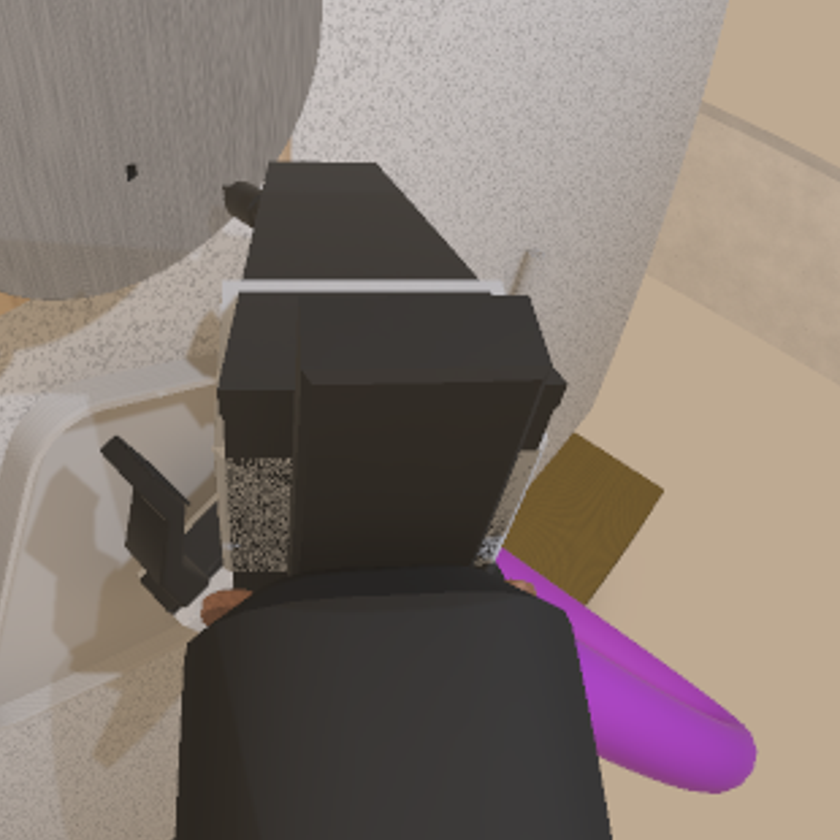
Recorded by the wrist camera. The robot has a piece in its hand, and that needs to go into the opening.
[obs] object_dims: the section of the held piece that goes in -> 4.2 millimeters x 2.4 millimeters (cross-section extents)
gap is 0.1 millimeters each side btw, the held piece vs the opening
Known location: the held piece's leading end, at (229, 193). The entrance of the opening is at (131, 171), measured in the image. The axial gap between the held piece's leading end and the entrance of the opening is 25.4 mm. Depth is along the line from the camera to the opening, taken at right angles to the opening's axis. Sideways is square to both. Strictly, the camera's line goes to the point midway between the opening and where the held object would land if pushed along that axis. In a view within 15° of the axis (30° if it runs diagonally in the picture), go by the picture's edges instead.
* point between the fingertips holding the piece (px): (319, 220)
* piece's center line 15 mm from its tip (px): (252, 206)
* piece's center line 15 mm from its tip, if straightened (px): (277, 230)
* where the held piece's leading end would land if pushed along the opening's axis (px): (159, 140)
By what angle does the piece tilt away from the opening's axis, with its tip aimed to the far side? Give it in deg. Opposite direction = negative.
30
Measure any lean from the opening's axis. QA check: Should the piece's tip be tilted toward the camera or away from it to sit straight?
The tip should be tilted 30° toward the camera.
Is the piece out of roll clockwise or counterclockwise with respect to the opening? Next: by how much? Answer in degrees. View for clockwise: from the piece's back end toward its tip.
Unclear from this view: somewhere between 22° clockwise and 24° counterclockwise. I'd look again from closer, or from another side.
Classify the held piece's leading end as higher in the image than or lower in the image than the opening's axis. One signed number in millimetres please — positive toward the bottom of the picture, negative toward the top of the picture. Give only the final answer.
-9
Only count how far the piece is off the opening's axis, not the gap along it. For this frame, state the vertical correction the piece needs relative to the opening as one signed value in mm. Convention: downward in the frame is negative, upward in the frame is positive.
-9 mm
